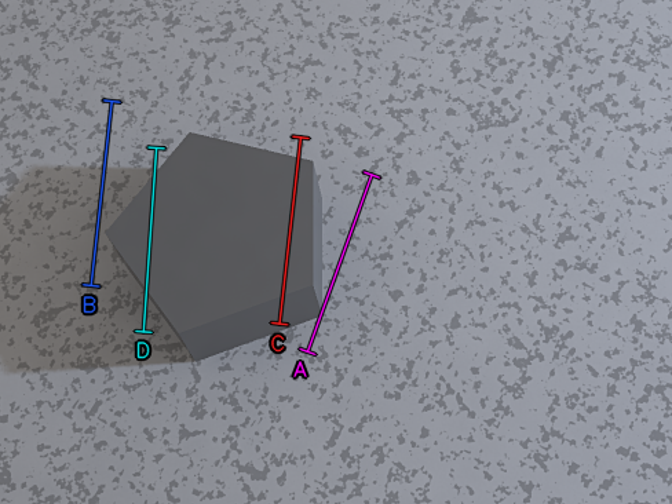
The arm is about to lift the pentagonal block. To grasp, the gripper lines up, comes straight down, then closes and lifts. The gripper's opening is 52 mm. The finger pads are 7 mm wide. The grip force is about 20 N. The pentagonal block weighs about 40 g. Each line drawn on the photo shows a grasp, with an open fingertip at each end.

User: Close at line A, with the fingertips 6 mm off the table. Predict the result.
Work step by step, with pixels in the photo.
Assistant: Open fingertips: (307, 351) and (371, 174)
Way in: clear.
The fingers overlap it by 16 mm from their tips.
They only catch its edge, so the first finger pushes it aside.
Answer: A finger catches its edge, and pushes it aside.
